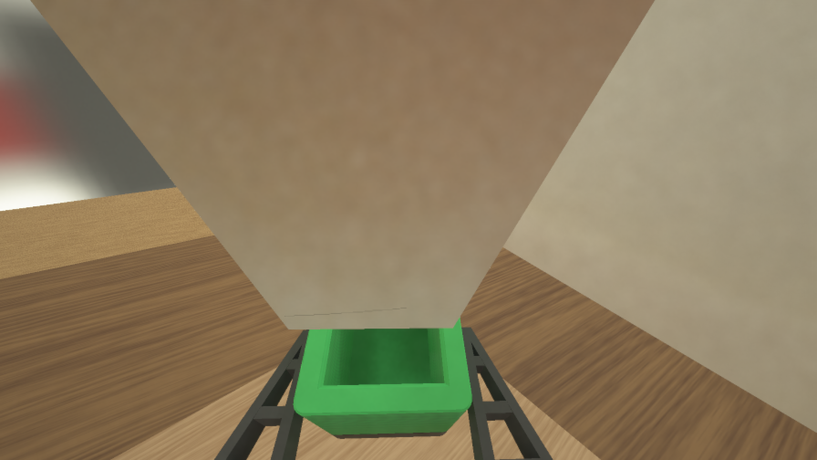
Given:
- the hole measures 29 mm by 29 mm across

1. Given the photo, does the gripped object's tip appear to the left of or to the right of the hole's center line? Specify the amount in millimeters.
Left, 0.6 mm

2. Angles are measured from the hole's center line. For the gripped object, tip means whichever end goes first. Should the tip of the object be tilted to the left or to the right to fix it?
The tip should be tilted to the right.

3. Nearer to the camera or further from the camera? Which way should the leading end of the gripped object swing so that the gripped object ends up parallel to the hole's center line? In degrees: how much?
Nearer, 5 degrees

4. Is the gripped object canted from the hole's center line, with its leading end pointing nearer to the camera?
No
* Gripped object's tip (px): (375, 259)
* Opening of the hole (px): (385, 323)
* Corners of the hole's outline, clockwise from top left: (339, 278), (434, 277), (445, 382), (322, 384)
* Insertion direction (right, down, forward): [-0.02, 0.67, 0.74]
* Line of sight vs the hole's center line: 24 degrees
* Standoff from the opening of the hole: 29.8 mm
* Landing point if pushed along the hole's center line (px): (383, 324)
